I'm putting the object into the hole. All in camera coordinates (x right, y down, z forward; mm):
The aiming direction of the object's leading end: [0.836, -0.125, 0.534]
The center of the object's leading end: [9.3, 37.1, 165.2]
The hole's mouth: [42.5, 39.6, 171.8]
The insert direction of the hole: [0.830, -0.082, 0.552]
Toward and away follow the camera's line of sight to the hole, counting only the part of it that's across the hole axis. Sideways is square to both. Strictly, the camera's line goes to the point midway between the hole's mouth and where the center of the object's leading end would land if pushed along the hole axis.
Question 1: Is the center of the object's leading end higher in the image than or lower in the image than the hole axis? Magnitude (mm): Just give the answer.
higher, 9.3 mm
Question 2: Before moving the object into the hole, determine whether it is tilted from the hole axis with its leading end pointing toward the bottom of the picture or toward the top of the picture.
up
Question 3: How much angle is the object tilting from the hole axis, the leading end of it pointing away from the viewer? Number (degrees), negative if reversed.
-1.9
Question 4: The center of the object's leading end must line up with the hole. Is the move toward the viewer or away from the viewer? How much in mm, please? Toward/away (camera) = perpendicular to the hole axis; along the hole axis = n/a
toward, 10.2 mm
